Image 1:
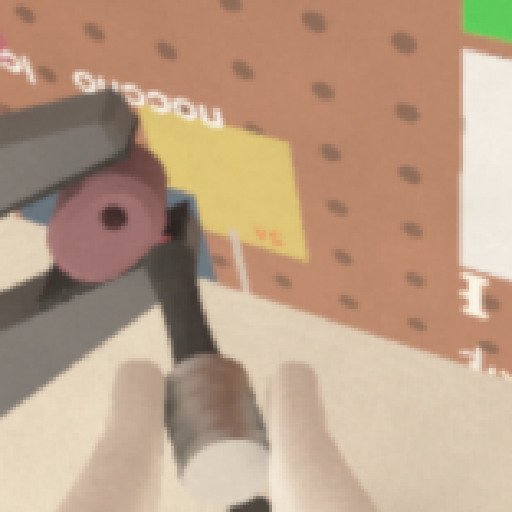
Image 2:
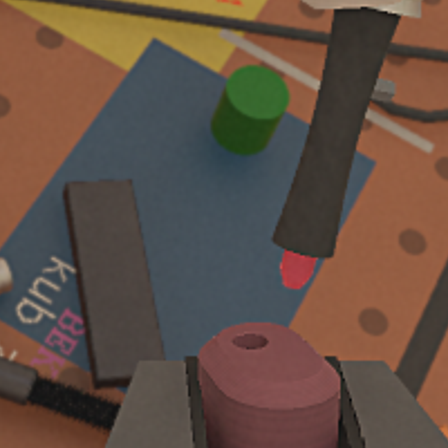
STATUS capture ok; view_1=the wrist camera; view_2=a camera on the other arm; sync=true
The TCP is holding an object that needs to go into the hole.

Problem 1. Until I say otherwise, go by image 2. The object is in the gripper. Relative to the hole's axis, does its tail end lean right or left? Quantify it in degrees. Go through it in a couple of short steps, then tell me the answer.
Tip at (292, 286)
30 mm back along its center line: (363, 27)
If it were straight, that would be at (301, 23)
The difference has a component of 63.4 px right
At about 9.49 px/mm, that's 63.4 / 9.49 = 6.7 mm
Its tail end leans asin(6.7 / 30) = 13° that way, so its tip points left
=> 13° right
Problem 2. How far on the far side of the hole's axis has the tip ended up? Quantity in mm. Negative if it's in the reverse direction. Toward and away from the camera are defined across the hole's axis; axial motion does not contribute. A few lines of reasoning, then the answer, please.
Image 2: tip at (292, 286), hole at (250, 340)
Image 1: tip at (164, 242), hole at (113, 218)
Let g be the gap along the axis, d the offset away from image 2's camera, and s the offset to the right in image 2
s ≈ 4.4 mm
In image 2 it looks 6.3 mm out along the axis: 0.9 g + 0.44 d - 0.01 s = 6.3
In image 1 it looks 7.6 mm across the axis (right is positive): 0.84 d + 0.54 s = 7.6
Solving: g = 4.0 mm, d = 6.2 mm
=> +6.2
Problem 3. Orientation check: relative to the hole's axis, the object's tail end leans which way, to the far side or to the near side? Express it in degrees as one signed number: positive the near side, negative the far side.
-7
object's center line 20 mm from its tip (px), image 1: (187, 328)
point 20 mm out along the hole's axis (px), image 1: (102, 279)
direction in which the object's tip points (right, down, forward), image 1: [-0.21, -0.60, 0.77]
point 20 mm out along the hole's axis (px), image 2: (254, 168)
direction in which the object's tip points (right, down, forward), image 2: [-0.23, 0.94, 0.26]
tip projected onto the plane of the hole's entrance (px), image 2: (290, 318)
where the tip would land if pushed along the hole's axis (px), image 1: (165, 230)
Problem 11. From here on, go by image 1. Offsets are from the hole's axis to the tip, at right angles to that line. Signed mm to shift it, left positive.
7.5 mm
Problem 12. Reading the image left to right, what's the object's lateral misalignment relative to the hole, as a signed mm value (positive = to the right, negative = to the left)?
+7.5 mm
